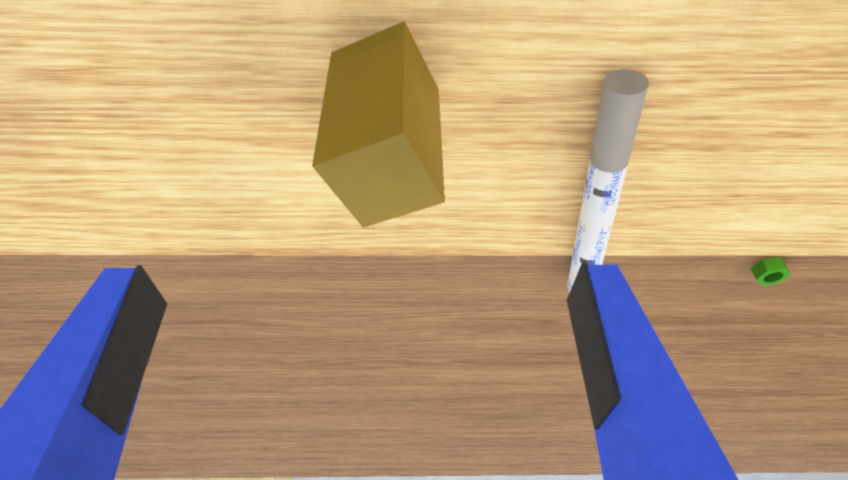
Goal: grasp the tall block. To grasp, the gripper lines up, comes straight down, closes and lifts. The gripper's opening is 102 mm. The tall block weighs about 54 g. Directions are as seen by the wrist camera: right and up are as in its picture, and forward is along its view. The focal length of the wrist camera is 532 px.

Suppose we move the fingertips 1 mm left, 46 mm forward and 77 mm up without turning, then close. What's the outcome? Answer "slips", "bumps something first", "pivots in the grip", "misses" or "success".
slips

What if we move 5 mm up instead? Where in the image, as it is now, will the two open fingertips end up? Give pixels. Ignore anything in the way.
[155, 263] and [573, 260]

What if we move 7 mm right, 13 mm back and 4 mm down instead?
[159, 305] and [622, 301]

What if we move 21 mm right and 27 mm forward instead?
[274, 277] and [620, 274]

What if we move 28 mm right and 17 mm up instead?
[268, 213] and [685, 210]

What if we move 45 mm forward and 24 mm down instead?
[225, 346] and [535, 343]

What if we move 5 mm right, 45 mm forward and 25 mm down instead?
[239, 349] and [549, 345]

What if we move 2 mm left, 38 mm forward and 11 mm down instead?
[210, 310] and [534, 308]
